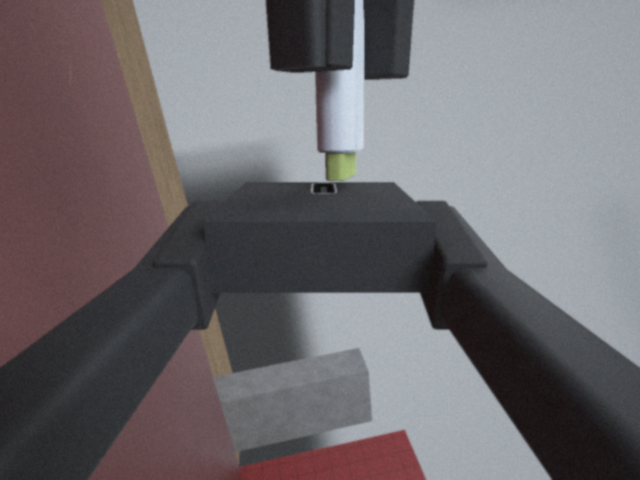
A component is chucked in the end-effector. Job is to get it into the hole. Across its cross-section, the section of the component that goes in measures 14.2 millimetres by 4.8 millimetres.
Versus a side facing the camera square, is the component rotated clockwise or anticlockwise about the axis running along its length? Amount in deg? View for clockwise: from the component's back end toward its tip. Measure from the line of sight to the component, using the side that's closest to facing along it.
Clockwise, 14°
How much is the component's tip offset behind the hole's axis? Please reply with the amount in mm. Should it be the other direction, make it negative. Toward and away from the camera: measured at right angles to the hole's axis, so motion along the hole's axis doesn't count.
1.4
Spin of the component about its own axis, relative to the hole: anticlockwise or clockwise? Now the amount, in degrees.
Clockwise, 17°
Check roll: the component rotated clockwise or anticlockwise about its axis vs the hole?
Clockwise
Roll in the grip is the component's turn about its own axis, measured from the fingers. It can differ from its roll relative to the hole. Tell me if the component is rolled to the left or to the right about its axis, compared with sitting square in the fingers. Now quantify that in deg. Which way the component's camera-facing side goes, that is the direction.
Right, 22°
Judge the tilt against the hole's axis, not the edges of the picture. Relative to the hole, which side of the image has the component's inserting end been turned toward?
Right
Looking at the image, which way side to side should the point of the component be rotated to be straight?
Left
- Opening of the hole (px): [323, 188]
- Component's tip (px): [341, 177]
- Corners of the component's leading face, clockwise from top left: [323, 181], [339, 174], [356, 174], [344, 181]
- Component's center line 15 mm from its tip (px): [340, 114]
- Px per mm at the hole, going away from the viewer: 0.7
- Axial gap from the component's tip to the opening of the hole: 2.4 mm
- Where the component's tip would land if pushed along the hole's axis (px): [341, 187]
